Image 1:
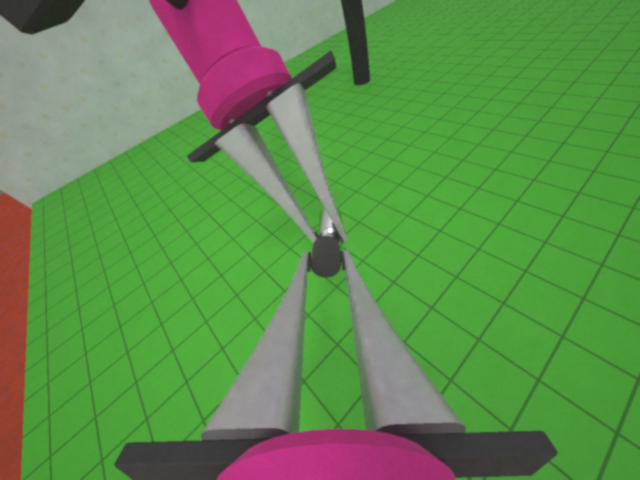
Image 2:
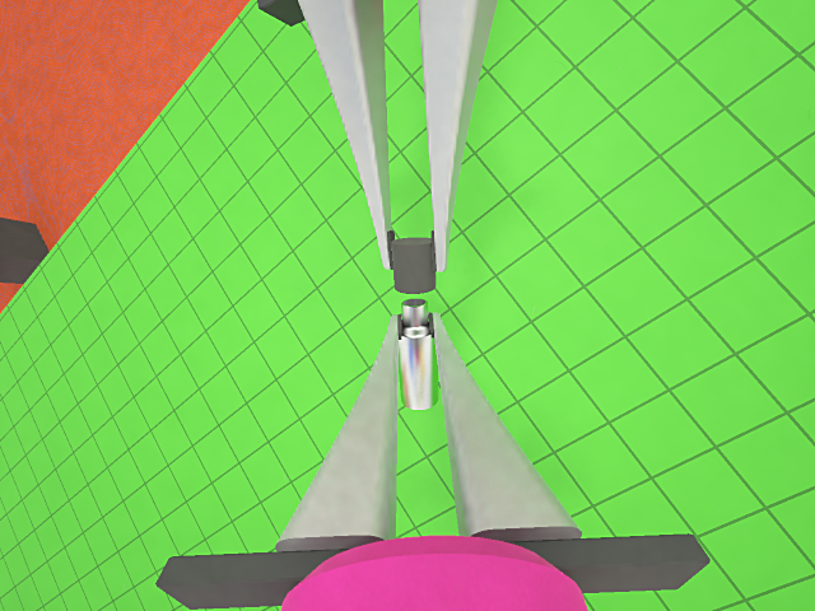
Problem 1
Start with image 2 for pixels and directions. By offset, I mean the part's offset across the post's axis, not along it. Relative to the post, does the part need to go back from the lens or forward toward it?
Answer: Back from the lens, 9.0 mm.
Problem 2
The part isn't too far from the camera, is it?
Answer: No, it isn't.
